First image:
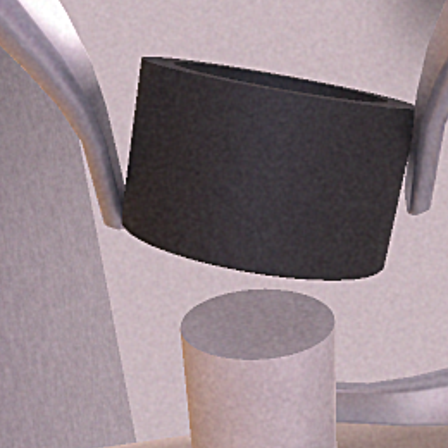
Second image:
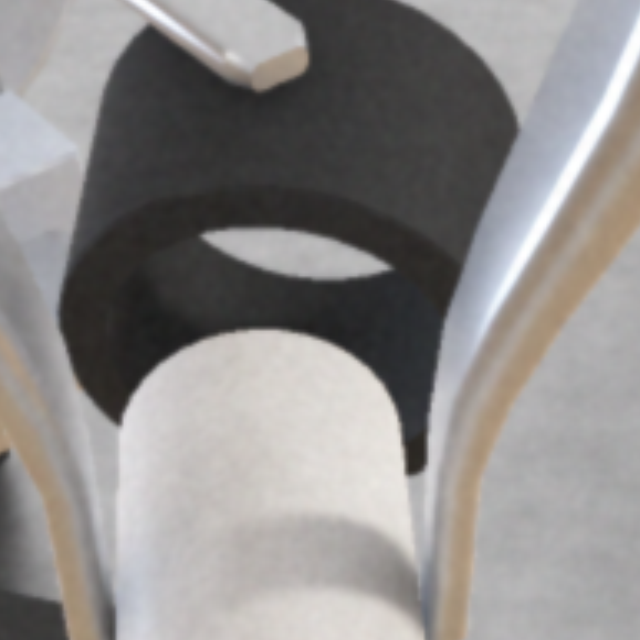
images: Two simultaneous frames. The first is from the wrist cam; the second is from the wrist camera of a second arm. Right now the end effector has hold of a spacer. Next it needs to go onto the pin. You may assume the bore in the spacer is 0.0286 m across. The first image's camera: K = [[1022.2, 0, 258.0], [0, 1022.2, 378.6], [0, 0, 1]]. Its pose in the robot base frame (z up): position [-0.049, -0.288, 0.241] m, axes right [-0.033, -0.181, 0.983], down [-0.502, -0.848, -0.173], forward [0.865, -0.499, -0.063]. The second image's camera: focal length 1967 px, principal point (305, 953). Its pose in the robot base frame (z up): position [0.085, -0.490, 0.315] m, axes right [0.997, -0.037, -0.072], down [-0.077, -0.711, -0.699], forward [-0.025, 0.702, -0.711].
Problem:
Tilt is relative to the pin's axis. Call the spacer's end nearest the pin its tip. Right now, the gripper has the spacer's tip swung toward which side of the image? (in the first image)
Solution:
Left

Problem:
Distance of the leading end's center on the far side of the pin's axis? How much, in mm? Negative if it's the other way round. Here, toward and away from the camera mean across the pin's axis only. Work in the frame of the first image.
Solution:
2

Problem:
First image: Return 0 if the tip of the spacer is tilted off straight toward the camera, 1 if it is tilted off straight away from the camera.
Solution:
0

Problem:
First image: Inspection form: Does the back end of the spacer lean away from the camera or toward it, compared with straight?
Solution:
The back end leans 10° away from the camera.

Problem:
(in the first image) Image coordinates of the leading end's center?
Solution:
(253, 242)

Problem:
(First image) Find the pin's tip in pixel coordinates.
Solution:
(257, 322)

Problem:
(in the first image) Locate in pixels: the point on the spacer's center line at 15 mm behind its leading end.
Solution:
(272, 132)

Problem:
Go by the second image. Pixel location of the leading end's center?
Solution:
(280, 357)

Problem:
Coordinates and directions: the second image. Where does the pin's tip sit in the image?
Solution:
(260, 449)

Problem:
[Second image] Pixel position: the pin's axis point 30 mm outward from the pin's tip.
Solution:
(249, 230)

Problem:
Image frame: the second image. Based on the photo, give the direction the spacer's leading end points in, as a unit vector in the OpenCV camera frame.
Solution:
[-0.11, 0.91, -0.40]

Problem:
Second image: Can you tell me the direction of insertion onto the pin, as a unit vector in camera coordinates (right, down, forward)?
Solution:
[0.05, 0.80, -0.60]

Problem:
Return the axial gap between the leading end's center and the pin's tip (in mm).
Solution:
11

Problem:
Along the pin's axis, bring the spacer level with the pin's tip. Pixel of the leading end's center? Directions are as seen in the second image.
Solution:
(285, 447)

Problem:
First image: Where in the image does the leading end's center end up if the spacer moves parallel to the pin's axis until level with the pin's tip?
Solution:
(257, 315)
